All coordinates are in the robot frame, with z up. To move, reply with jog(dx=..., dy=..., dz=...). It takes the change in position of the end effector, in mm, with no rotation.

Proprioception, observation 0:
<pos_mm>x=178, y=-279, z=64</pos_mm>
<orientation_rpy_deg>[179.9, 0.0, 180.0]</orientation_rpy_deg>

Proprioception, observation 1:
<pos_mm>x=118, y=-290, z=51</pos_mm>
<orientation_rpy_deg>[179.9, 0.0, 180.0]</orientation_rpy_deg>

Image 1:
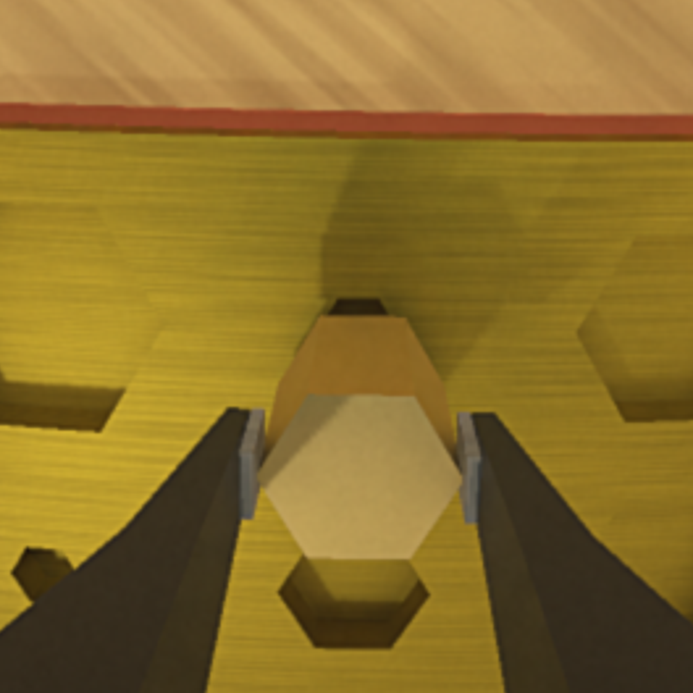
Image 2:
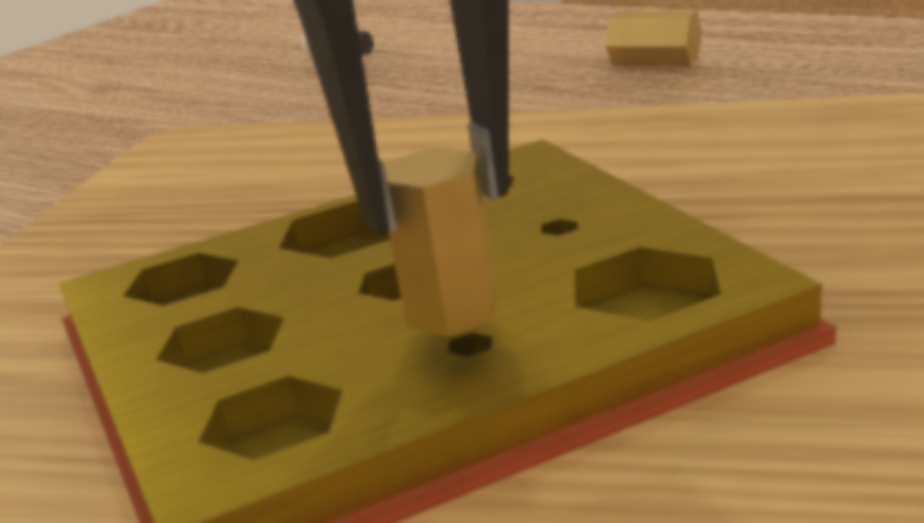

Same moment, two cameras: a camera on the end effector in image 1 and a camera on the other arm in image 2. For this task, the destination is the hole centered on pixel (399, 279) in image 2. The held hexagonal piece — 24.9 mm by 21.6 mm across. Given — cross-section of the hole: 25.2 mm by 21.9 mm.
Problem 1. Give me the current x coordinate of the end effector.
118 mm

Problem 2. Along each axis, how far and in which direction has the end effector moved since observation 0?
x=-60, y=-11, z=-13
